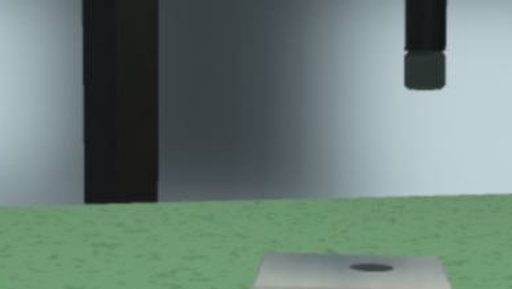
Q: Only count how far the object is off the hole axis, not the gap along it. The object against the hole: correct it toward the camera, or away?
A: toward the camera
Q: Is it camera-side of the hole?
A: No.
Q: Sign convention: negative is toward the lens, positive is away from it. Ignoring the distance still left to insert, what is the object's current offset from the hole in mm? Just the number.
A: 5.1
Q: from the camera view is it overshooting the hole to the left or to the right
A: to the right
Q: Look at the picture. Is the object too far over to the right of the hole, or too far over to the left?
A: right
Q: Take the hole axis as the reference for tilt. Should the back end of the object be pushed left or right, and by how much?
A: Right, 2°
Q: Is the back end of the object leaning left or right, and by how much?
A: Left, 2°
